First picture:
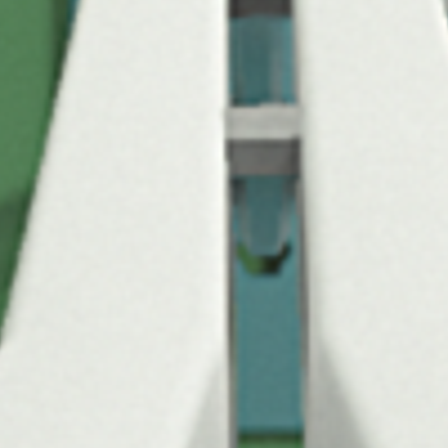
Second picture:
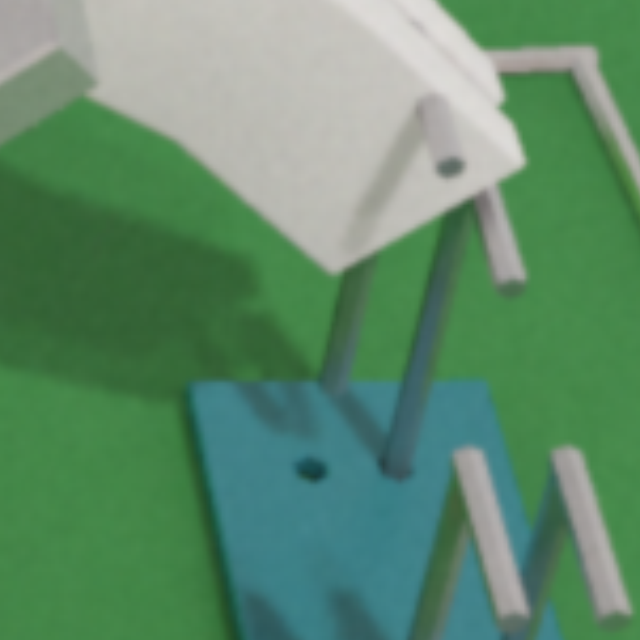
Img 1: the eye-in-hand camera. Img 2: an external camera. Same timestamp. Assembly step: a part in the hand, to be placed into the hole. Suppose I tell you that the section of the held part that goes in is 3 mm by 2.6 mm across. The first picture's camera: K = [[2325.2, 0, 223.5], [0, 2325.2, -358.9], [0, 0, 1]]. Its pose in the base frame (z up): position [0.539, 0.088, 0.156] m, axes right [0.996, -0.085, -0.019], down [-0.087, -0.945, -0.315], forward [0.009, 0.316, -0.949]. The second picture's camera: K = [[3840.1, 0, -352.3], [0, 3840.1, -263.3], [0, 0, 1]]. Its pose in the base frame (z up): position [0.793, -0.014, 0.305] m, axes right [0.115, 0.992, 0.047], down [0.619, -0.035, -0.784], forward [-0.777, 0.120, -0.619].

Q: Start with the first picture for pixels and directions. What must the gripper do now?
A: It's lined up and straight, so slide it straight in.

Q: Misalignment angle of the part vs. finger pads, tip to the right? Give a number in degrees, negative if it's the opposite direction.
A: 0
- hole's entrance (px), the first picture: (262, 250)
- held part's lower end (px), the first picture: (264, 233)
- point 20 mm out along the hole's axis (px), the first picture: (260, 225)
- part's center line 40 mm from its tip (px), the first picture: (263, 162)
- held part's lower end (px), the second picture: (332, 387)
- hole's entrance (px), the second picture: (311, 467)
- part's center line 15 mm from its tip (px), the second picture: (356, 284)
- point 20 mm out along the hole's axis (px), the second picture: (342, 334)
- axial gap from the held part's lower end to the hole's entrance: 12.4 mm
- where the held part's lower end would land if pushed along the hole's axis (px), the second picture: (313, 468)
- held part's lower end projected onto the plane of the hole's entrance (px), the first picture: (264, 247)
